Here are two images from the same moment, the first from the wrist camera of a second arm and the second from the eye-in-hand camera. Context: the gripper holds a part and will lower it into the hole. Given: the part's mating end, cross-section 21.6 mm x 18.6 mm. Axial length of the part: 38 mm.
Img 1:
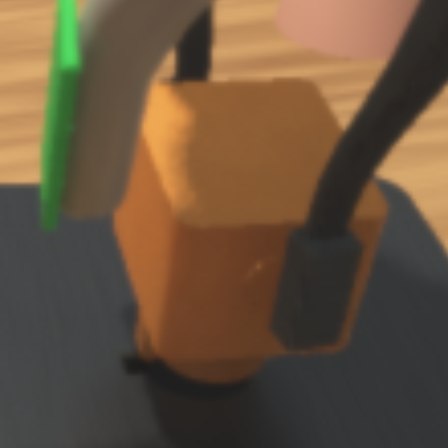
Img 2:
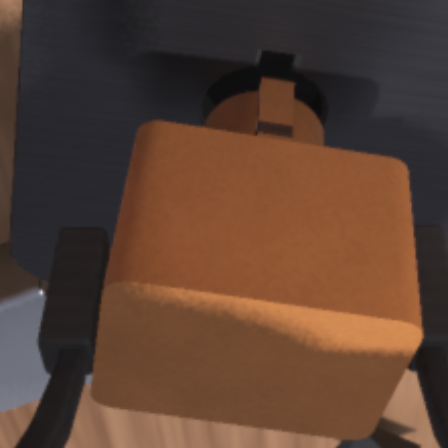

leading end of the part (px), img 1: [210, 346]
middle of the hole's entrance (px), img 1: [198, 359]
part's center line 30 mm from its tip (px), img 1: [241, 193]
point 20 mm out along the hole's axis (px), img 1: [215, 257]
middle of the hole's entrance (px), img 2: [262, 112]
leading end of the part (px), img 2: [264, 131]
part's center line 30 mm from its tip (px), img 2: [251, 308]
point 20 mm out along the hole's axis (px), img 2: [263, 221]
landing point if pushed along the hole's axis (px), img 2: [263, 120]
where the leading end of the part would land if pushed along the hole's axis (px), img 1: [209, 356]
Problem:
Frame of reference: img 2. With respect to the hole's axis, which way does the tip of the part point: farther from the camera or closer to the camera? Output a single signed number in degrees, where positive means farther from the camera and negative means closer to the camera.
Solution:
+1
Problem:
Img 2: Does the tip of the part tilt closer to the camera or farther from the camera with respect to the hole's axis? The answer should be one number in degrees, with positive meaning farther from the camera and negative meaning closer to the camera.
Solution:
+1
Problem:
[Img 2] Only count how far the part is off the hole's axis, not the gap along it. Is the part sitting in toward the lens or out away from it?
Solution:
out
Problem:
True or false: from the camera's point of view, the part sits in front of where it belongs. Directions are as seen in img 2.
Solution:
False
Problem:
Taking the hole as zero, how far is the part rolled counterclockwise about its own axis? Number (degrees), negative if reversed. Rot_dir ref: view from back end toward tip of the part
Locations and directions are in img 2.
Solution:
+2
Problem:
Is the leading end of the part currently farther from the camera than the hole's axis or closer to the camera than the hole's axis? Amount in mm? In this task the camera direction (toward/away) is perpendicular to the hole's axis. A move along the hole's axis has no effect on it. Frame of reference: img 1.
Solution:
farther, 1 mm
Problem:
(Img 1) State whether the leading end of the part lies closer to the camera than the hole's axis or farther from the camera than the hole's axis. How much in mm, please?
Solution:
farther, 1 mm
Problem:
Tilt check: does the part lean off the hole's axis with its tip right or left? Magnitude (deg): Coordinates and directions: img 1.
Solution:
left, 1 deg
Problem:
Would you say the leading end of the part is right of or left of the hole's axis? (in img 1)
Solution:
right
